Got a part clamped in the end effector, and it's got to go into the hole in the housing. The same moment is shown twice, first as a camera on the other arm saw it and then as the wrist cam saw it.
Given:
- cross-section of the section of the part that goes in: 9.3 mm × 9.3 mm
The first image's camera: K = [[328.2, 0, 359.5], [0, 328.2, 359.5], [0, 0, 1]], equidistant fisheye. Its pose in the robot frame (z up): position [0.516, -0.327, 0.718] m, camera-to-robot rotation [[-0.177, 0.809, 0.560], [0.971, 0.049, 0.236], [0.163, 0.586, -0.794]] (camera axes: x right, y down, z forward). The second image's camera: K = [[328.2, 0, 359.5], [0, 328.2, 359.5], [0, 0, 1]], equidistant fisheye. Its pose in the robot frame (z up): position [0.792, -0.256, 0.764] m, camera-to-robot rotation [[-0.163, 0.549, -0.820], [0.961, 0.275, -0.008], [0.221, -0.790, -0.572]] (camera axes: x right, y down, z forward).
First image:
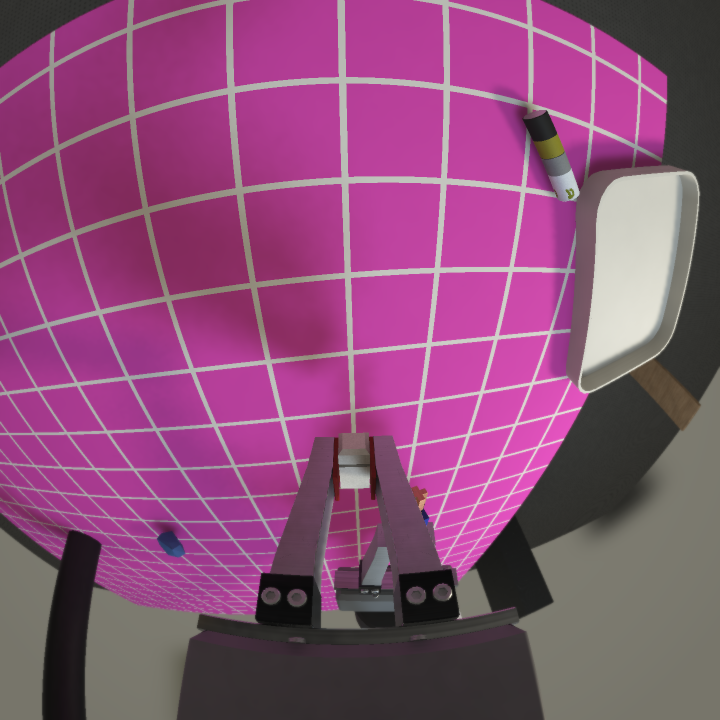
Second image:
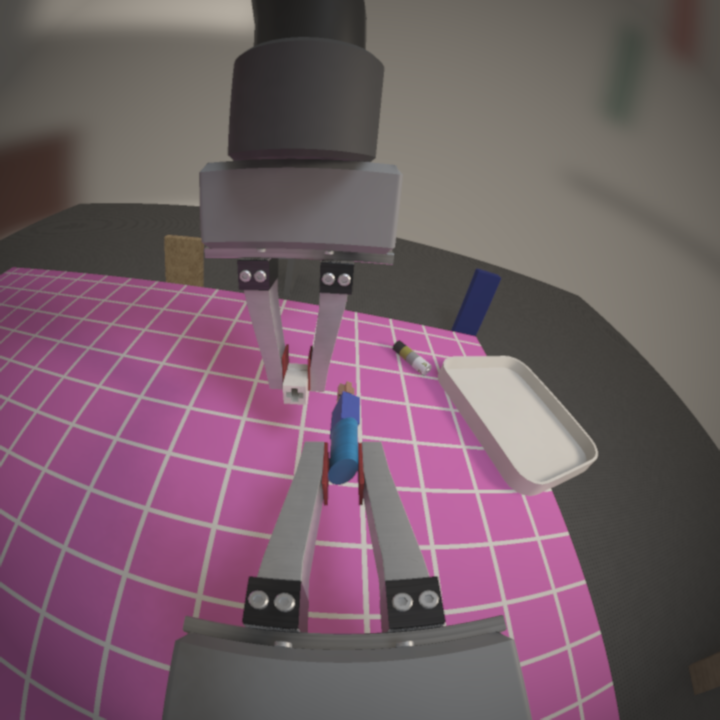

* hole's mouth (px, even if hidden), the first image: (355, 477)
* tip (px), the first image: (418, 493)
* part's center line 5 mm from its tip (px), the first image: (417, 498)
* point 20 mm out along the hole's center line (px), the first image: (355, 499)
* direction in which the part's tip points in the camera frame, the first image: [0.01, -0.84, -0.54]
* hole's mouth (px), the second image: (294, 395)
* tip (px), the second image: (346, 387)
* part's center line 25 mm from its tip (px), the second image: (344, 416)
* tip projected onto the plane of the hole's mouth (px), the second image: (346, 384)
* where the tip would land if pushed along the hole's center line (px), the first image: (419, 490)

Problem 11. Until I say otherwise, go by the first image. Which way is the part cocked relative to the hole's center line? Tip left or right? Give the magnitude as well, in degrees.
1° right

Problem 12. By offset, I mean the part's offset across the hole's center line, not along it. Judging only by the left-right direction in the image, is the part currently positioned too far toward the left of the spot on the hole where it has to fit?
No

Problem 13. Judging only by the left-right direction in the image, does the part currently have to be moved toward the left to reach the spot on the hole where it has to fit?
Yes

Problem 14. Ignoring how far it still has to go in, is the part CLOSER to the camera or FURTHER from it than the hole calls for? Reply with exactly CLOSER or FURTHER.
CLOSER

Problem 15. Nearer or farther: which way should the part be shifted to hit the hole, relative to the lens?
Farther

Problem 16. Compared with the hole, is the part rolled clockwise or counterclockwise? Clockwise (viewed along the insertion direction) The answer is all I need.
clockwise

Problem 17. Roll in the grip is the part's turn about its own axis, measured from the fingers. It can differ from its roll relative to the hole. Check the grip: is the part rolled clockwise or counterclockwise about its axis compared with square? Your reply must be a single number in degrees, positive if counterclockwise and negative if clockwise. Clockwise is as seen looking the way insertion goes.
-23

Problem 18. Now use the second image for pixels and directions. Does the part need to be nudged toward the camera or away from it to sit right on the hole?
Away from it

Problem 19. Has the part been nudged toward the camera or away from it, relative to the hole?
Toward it
